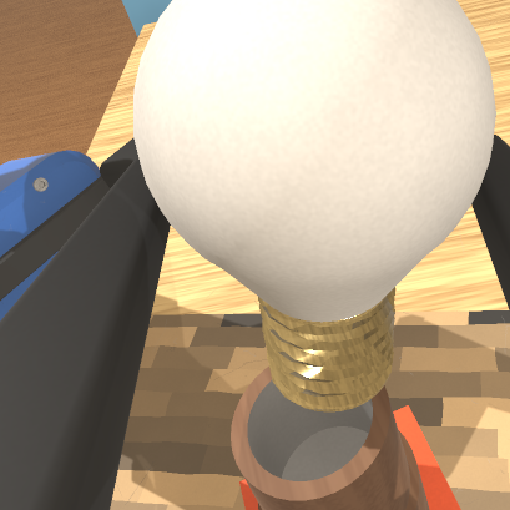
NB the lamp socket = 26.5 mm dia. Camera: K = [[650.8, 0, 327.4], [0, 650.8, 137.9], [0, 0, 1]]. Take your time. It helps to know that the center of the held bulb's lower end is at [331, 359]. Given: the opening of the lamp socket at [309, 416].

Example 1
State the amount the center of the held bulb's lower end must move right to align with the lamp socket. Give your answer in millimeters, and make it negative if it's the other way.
-8.3
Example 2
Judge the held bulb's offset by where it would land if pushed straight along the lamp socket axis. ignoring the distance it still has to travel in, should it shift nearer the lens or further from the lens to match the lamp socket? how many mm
nearer the lens, 3.7 mm
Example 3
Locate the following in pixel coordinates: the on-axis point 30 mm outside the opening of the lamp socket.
[270, 322]
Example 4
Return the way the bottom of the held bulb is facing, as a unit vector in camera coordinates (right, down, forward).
[0.05, 0.84, 0.54]
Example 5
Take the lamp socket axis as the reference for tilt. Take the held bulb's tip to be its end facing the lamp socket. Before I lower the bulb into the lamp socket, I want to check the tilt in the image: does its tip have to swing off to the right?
Yes
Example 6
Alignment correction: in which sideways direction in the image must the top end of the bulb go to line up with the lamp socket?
Left
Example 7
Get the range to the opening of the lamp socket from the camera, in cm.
14.6 cm
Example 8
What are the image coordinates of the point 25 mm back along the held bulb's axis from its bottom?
[325, 270]
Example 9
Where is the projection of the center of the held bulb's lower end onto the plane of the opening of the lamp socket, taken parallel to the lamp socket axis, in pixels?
[340, 385]
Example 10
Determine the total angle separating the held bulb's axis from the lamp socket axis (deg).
10
